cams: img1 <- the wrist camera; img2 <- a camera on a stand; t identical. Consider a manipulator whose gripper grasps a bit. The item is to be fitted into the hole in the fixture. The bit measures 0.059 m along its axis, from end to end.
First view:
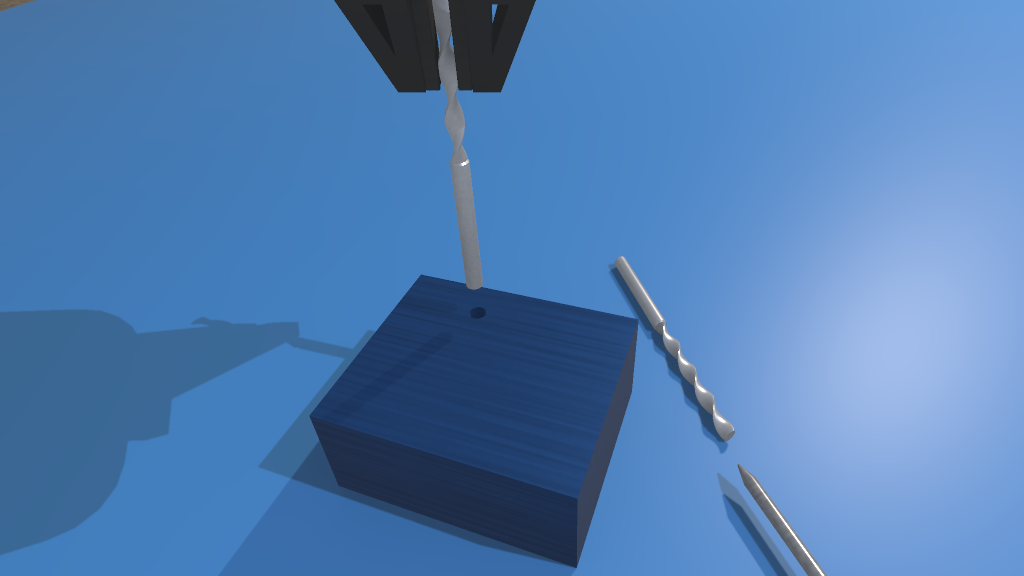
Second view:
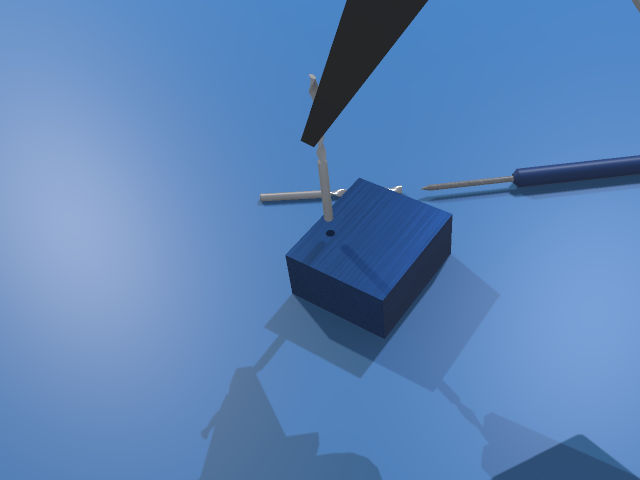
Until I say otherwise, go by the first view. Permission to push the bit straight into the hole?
Yes. It's lined up and straight, so slide it straight in.
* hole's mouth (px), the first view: (477, 312)
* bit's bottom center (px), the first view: (474, 285)
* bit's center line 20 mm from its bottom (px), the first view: (463, 195)
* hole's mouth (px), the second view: (330, 233)
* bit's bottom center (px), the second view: (328, 219)
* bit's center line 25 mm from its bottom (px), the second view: (322, 164)
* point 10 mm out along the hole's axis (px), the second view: (328, 213)
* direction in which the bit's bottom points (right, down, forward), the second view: [0.08, 0.70, 0.71]
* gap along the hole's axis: 7.1 mm
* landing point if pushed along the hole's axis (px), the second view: (330, 233)
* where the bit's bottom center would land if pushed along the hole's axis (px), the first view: (478, 312)
